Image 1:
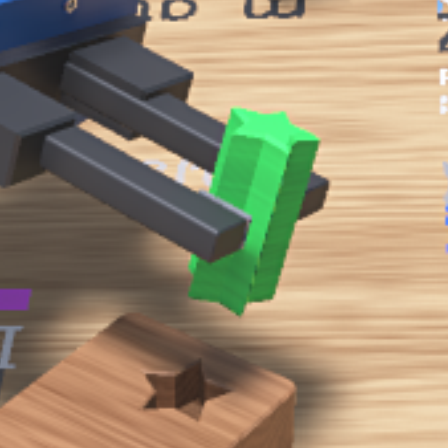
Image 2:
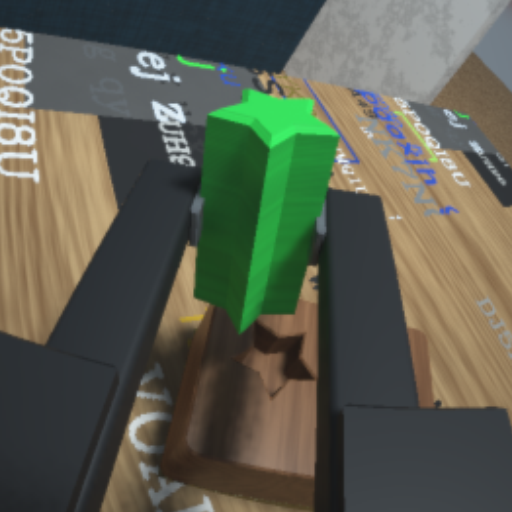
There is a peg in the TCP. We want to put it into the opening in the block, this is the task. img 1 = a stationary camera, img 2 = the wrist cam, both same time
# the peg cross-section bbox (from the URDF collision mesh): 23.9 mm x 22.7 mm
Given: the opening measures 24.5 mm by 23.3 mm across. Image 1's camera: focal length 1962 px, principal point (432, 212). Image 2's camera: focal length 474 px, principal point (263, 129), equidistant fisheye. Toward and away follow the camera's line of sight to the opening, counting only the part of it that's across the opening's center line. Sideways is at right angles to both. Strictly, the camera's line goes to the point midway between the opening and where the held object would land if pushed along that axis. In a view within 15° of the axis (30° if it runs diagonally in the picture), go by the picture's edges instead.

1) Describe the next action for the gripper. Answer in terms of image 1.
Swing the peg's rear end 13.4° left and 5.7° towards the camera, pivoting on its tip. Move the peg 11 mm left and 12 mm towards the camera. Then guide it straight in.
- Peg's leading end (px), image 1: (225, 293)
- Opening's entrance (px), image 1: (183, 389)
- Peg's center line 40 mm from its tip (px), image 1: (263, 159)
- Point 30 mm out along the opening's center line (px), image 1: (182, 295)
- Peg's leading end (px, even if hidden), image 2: (245, 298)
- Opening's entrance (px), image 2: (276, 357)
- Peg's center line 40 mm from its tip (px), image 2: (268, 156)
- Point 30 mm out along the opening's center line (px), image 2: (322, 302)
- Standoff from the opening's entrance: 22 mm
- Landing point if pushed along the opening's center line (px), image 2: (221, 338)
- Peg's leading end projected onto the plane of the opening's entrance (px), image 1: (224, 359)
